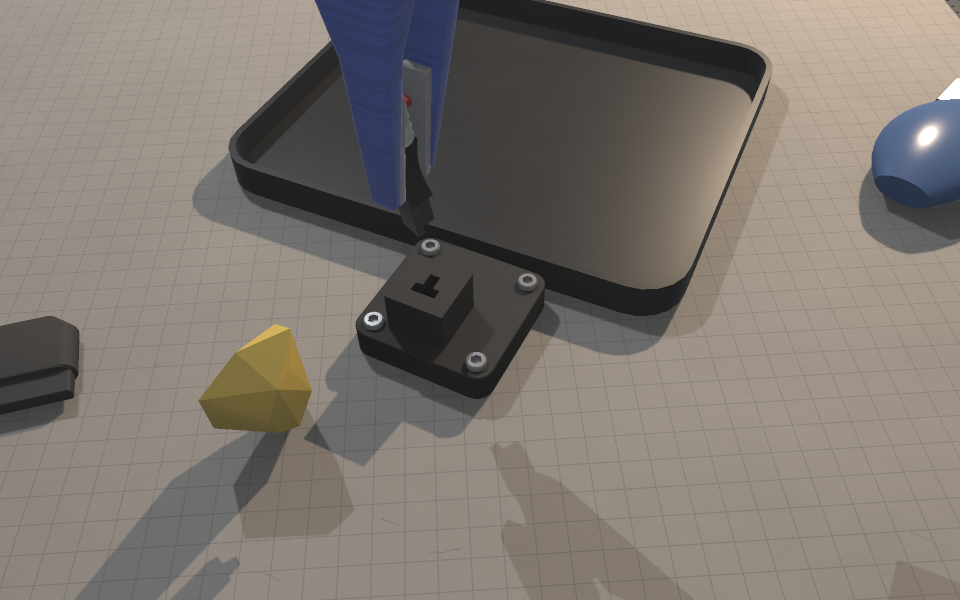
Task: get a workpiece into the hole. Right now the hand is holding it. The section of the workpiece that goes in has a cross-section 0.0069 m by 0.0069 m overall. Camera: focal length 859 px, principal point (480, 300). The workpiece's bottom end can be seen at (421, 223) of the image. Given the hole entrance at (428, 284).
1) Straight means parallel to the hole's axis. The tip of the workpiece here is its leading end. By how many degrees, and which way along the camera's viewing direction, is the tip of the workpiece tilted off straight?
4° away from the camera
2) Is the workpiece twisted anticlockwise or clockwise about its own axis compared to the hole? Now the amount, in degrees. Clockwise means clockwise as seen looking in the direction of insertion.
Clockwise, 24°
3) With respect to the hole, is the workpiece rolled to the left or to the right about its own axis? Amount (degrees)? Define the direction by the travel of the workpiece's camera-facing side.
Left, 24°
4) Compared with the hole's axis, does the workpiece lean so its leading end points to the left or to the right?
Right
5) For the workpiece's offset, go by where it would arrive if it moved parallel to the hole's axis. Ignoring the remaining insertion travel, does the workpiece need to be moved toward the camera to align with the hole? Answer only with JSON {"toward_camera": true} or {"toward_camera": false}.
{"toward_camera": false}
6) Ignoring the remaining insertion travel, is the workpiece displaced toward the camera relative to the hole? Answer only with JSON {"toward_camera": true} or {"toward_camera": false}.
{"toward_camera": true}
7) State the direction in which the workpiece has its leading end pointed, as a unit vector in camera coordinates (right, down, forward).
[0.15, 0.60, 0.79]
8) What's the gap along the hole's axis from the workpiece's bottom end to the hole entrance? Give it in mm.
26.1 mm
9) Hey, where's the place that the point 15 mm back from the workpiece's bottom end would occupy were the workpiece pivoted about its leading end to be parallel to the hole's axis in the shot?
(417, 180)
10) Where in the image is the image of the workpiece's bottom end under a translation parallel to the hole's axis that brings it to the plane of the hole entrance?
(427, 290)
